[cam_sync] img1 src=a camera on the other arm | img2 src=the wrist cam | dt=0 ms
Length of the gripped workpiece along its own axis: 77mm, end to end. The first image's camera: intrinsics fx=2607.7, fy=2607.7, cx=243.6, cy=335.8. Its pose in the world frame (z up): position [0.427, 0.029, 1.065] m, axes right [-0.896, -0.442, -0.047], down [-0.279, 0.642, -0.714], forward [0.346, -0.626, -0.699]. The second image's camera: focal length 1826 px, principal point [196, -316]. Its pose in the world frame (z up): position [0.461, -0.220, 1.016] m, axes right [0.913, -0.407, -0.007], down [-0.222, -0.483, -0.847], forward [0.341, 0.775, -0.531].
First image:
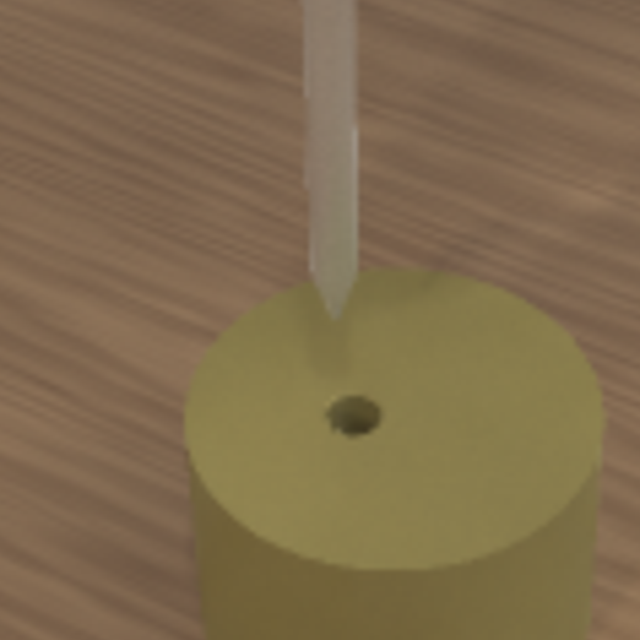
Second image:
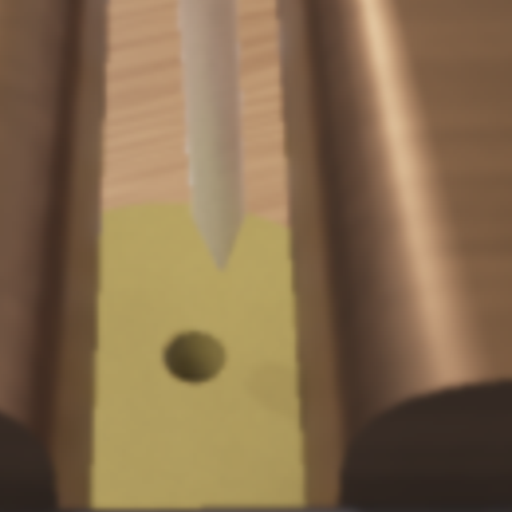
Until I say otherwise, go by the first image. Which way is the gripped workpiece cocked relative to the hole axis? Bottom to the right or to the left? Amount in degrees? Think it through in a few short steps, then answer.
Bottom at [335, 318]
30 mm back along its center line: [330, 72]
If it were straight, that would be at [326, 63]
The difference has a component of 3.0 px to the right
At about 11.83 px/mm, that's 3.0 / 11.83 = 0.3 mm
Its upper end leans asin(0.3 / 30) = 1° that way, so its bottom points to the left
Answer: left, 1°
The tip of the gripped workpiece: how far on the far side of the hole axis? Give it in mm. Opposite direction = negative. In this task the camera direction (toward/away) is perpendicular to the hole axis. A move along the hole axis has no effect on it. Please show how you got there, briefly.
The first image: bottom at [335, 318], hole at [353, 413]
The second image: bottom at [221, 267], hole at [194, 354]
Let g be the gap along the axis, d the offset away from the first image's camera, and s the offset to the right in the first image
s ≈ -1.5 mm
In the first image it looks 8.9 mm out along the axis: 0.69 g + 0.72 d = 8.9
In the second image it looks 6.7 mm out along the axis: 0.61 g - 0.52 d - 0.6 s = 6.7
Solving: g = 11.0 mm, d = 1.8 mm
Answer: 1.8
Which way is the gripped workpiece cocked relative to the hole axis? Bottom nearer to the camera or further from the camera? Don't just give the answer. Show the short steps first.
If it were straight, the gripped workpiece would be seen about 46° from end-on
It's seen about 44° from end-on
Its upper end leans 46 - 44 = 2° nearer to the camera, so its bottom points further from the camera
Answer: further
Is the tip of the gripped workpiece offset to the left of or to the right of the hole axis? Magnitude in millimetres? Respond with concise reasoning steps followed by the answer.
Bottom at [335, 318], hole at [353, 413]
Gap along the axis ≈ 11.0 mm
Pushed straight in, it lands at [337, 400]
Its miss has a component of 15.3 px to the left
Scale that way ≈ 10.48 px/mm
Offset = 15.3 / 10.48 = 1.5 mm
Answer: left, 1.5 mm
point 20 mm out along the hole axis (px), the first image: [349, 259]
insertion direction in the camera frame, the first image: [0.05, 0.71, 0.70]
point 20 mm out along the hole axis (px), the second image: [192, 190]
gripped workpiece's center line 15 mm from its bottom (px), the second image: [214, 134]
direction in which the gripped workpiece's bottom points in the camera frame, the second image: [0.04, 0.86, 0.51]
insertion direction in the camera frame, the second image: [0.01, 0.85, 0.53]
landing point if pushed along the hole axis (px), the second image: [221, 355]
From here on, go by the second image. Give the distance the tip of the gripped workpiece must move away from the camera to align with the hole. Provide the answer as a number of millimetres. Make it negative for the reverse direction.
0.0
